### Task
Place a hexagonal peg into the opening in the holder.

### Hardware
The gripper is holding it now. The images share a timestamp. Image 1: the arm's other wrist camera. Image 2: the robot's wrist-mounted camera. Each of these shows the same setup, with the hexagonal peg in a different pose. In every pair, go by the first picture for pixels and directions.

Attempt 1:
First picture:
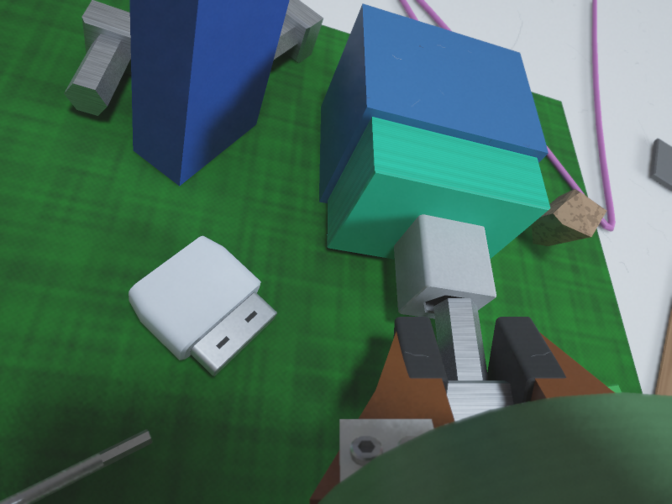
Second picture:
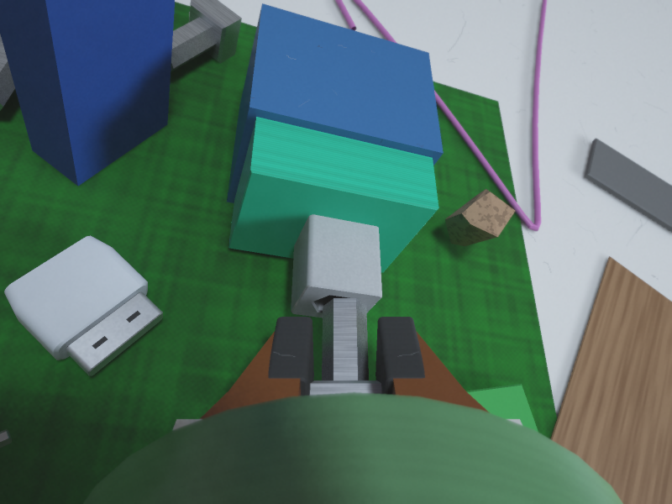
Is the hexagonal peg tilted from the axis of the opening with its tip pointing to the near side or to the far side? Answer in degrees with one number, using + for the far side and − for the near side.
0

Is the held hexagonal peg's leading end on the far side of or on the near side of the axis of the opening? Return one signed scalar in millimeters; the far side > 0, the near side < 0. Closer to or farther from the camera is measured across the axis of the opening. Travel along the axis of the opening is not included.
1

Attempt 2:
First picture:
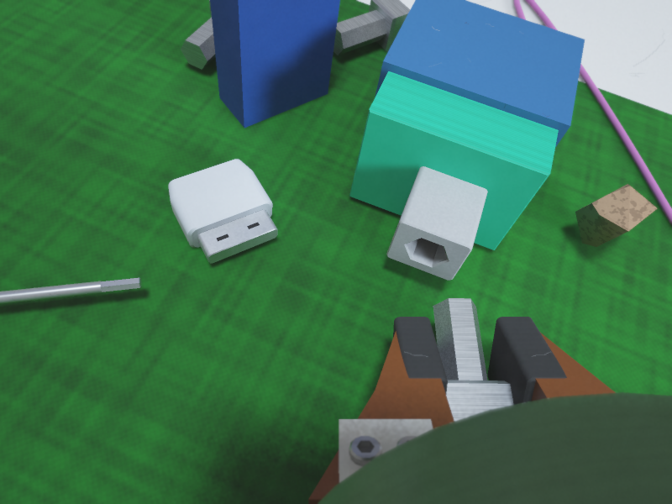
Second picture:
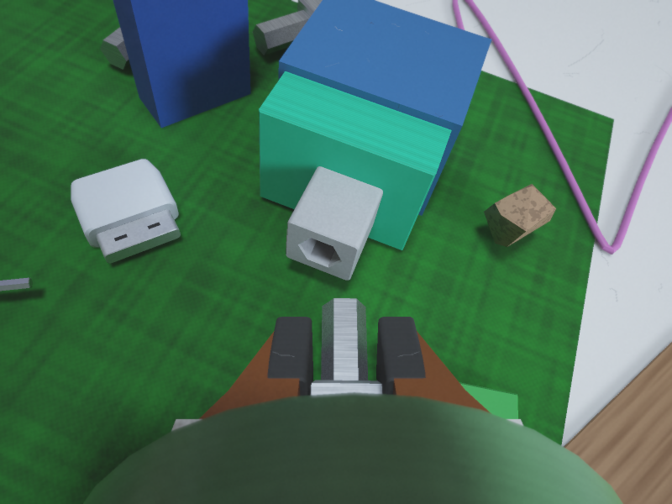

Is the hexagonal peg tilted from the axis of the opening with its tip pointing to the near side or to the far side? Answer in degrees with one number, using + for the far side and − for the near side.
-4

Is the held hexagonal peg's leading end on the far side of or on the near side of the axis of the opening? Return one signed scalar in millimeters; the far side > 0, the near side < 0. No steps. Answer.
4
